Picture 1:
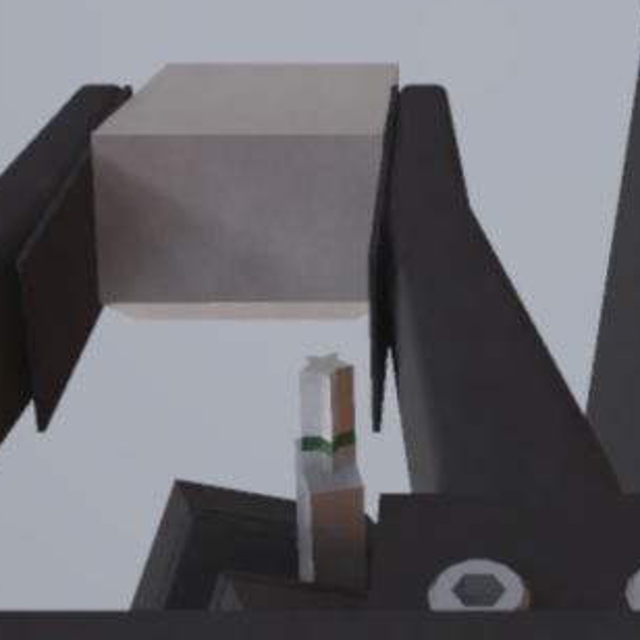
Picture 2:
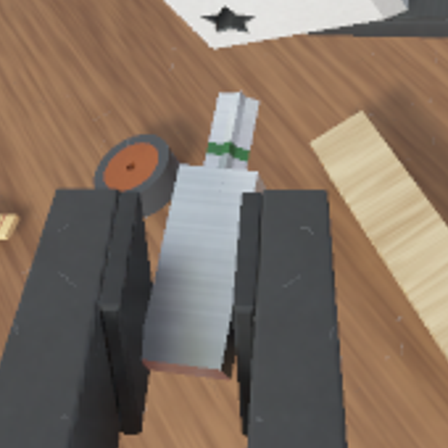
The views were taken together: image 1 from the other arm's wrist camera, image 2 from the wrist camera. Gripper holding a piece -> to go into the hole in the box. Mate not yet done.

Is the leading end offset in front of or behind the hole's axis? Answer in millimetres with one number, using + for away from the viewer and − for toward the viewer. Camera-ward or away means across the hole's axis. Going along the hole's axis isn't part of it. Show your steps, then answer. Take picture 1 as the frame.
Picture 1: leading end at (324, 364), hole at (310, 245)
Picture 2: leading end at (238, 99), hole at (229, 21)
Let g be the gap along the axis, d the offset away from picture 1's camera, and s the offset to the right in picture 1
s ≈ 1.2 mm
In picture 1 it looks 11.1 mm out along the axis: 0.95 g - 0.31 d = 11.1
In picture 2 it looks 2.2 mm across the axis (right is positive): -0.91 d + 0.41 s = 2.2
Solving: g = 11.1 mm, d = -1.9 mm
Answer: -1.9
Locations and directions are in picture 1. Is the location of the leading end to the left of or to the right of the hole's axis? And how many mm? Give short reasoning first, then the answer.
Leading end at (324, 364), hole at (310, 245)
Gap along the axis ≈ 11.1 mm
Pushed straight in, it lands at (322, 251)
Its miss has a component of 12.7 px to the right
Scale that way ≈ 10.8 px/mm
Offset = 12.7 / 10.8 = 1.2 mm
Answer: right, 1.2 mm
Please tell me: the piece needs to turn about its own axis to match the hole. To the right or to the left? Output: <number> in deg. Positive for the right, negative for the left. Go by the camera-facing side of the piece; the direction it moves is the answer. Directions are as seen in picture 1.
-15
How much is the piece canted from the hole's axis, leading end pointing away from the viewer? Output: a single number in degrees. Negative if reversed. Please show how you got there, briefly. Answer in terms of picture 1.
Leading end at (324, 364)
20 mm back along its center line: (331, 547)
If it were straight, that would be at (328, 560)
The difference has a component of 11.4 px away from the viewer
At about 5.32 px/mm, that's 11.4 / 5.32 = 2.1 mm
Its back end leans asin(2.1 / 20) = 6° that way, so its leading end points toward the viewer
Answer: -6
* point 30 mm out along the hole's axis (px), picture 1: (315, 540)
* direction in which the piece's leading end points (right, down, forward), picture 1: [0.00, -0.96, -0.28]
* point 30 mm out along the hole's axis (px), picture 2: (206, 238)
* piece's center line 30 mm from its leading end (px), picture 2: (191, 334)
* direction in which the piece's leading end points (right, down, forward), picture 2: [0.16, -0.87, 0.46]
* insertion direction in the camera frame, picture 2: [0.07, -0.86, 0.51]
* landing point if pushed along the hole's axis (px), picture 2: (246, 24)
